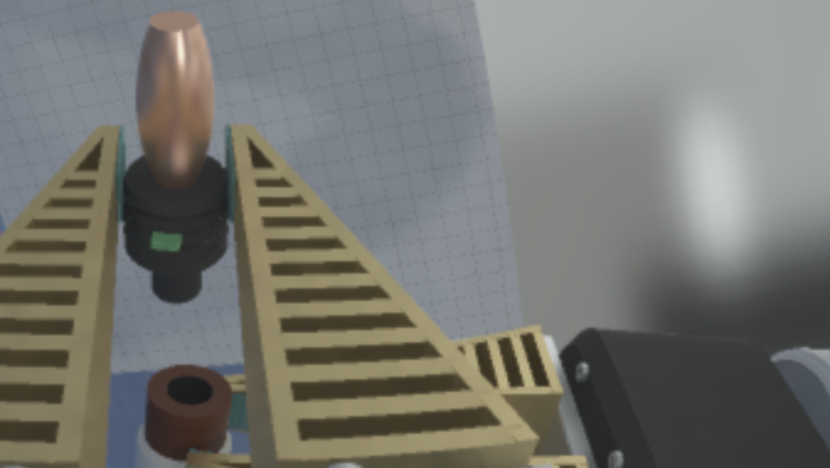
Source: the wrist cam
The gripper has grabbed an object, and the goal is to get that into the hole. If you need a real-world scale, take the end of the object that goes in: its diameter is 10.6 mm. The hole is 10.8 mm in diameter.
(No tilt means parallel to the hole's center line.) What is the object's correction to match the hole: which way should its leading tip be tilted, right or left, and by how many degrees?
Left, 4 degrees

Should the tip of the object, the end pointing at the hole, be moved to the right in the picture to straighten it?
No

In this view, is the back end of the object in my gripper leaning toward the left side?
Yes

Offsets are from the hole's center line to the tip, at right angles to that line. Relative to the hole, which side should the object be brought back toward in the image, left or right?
Right

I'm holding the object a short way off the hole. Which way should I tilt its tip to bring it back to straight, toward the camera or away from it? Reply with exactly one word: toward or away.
toward

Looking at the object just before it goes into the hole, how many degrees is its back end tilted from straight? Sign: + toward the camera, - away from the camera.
+10°

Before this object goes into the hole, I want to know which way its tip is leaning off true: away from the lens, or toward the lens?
Away from the lens
